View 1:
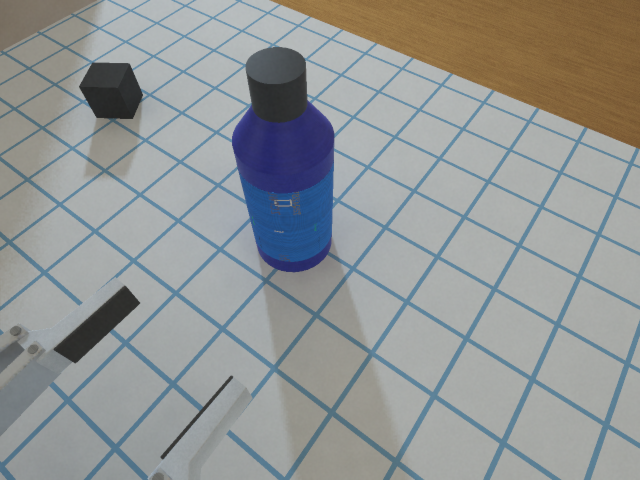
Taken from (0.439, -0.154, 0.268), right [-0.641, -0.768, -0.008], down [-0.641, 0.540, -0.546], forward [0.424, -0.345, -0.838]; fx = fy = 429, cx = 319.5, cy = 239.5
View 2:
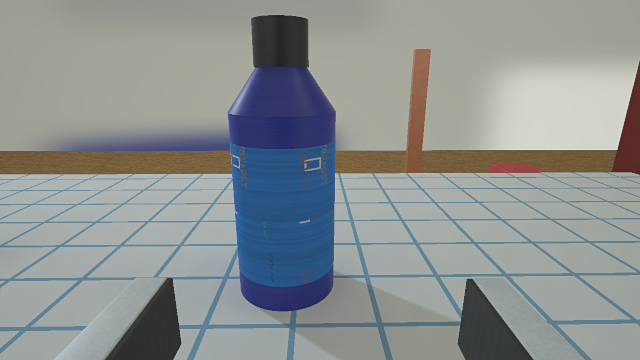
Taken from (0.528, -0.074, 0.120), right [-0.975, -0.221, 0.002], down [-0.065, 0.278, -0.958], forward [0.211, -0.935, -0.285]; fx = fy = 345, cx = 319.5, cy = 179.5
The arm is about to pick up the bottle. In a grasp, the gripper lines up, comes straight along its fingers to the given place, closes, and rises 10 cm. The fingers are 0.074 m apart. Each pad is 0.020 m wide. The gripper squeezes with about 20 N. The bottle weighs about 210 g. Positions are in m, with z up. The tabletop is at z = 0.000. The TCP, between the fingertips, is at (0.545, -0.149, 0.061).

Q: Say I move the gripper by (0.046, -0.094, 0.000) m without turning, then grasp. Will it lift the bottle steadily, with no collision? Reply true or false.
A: true

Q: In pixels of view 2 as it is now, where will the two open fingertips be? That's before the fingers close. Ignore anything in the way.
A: (207, 190) and (343, 190)

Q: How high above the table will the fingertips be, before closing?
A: 0.061 m
